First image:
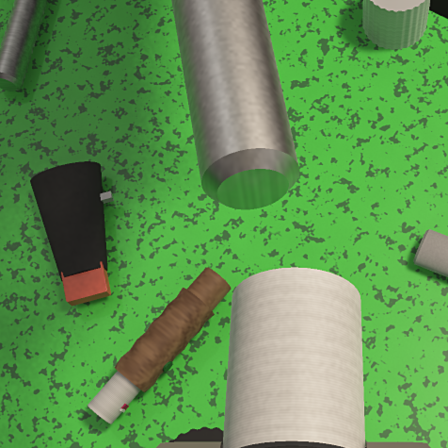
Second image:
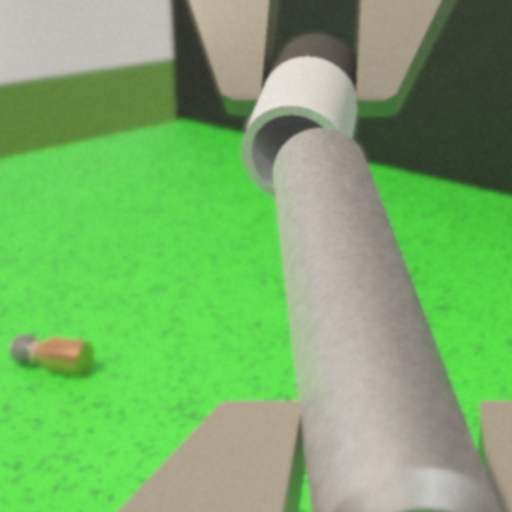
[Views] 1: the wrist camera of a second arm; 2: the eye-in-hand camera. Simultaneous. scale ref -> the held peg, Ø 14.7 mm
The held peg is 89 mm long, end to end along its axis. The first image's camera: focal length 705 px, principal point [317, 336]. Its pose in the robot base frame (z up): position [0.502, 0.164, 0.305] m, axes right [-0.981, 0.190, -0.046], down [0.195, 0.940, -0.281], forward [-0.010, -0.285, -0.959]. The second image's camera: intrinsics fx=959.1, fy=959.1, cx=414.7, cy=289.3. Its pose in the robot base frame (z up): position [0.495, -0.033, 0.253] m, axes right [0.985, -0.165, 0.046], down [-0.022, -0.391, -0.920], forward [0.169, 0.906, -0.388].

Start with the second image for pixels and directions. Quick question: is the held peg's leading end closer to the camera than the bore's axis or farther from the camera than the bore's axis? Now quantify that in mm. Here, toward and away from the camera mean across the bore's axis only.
7 mm closer
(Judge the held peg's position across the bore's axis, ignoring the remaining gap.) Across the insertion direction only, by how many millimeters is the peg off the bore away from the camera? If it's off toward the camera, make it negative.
-7 mm
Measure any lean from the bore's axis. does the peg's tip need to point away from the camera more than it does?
no
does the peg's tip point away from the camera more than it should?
yes
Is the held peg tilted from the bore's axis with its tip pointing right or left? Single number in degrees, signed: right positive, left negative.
-8.7
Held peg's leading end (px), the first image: [253, 190]
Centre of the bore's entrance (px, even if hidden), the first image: [296, 301]
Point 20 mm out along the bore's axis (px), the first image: [298, 190]
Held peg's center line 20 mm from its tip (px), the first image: [232, 81]
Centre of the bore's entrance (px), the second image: [294, 155]
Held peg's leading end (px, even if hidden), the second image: [319, 169]
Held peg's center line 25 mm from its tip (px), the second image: [335, 231]
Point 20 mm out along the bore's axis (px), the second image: [277, 209]
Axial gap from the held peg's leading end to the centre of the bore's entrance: 16 mm
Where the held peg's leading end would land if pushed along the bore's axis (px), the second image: [330, 128]
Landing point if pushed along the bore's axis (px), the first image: [248, 283]
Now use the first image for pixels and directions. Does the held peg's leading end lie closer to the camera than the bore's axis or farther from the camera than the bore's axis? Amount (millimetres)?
5 mm closer
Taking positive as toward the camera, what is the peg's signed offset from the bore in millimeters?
+5 mm
